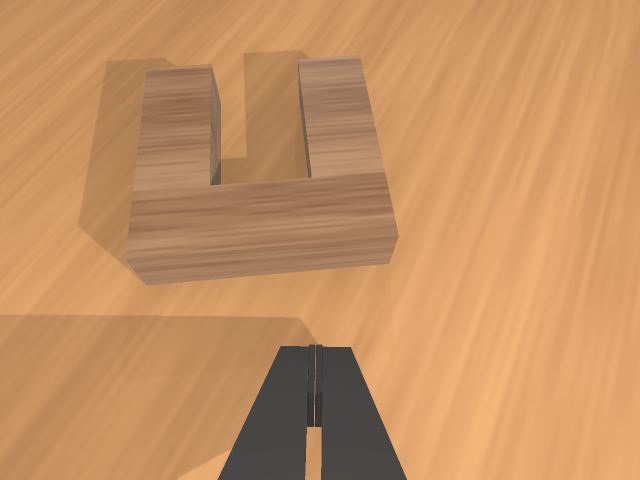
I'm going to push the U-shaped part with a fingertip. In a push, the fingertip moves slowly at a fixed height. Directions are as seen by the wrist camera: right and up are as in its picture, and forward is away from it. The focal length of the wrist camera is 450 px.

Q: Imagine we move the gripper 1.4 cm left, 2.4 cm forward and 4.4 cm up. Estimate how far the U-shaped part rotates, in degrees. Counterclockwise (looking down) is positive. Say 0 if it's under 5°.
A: 0
